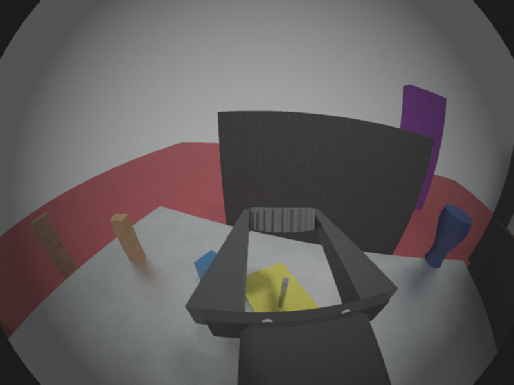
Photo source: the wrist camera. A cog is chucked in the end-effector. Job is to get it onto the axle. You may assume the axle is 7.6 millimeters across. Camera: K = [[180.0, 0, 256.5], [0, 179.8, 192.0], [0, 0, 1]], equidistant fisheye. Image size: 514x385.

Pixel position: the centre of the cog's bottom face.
(282, 227)
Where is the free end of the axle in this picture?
(286, 280)
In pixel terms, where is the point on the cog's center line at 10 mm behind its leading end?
(282, 215)
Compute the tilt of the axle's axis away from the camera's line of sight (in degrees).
36°
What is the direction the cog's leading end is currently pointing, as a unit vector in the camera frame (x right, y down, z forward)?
[-0.01, 1.00, -0.08]
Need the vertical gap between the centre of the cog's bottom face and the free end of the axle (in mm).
77.5 mm
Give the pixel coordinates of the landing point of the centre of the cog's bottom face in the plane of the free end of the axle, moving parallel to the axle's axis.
(276, 282)
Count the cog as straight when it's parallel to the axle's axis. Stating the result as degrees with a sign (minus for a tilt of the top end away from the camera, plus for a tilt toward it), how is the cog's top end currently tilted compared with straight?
-30°
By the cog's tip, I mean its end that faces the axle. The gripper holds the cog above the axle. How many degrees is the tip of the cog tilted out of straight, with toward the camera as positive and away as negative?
+30°
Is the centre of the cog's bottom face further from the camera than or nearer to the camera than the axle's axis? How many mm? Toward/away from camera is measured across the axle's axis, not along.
Nearer, 5.0 mm
